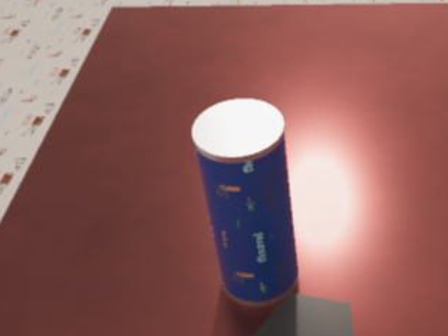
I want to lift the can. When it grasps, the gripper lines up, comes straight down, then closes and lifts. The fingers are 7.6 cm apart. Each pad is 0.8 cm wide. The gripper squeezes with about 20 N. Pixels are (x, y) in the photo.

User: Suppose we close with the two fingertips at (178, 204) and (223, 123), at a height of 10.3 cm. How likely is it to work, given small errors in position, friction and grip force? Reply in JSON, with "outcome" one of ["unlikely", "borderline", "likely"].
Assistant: {"outcome": "unlikely"}
